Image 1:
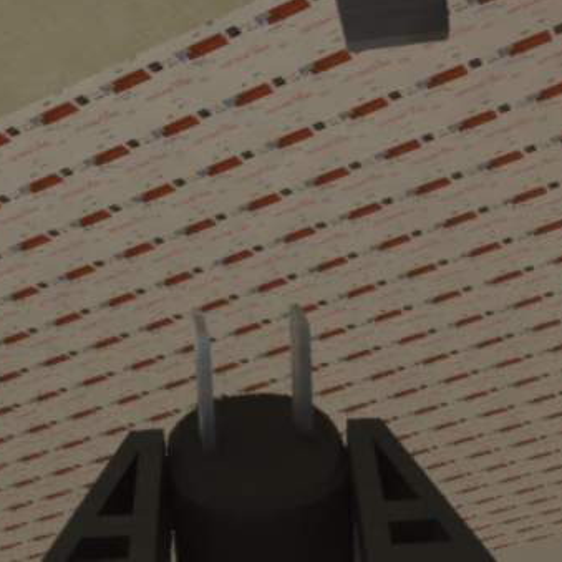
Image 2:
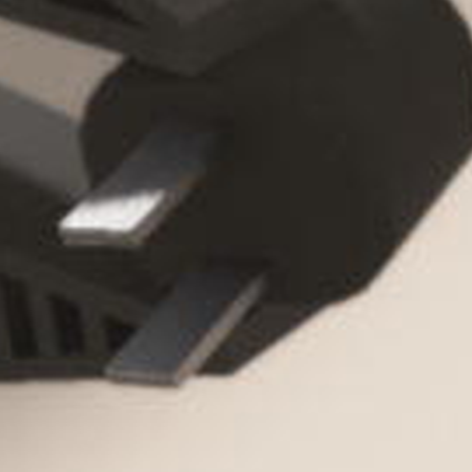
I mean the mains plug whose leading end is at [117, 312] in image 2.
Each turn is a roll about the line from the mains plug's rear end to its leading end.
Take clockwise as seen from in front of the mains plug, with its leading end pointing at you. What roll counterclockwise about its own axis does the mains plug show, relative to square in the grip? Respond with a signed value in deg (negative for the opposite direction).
8

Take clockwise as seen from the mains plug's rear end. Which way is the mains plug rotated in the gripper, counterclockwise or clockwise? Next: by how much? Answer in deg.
Clockwise, 8 degrees

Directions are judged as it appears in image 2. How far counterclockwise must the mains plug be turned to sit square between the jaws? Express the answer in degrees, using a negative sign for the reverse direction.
-8

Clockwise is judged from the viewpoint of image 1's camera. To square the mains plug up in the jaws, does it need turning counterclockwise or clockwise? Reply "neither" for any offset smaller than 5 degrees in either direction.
Clockwise

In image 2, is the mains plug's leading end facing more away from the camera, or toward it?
Toward
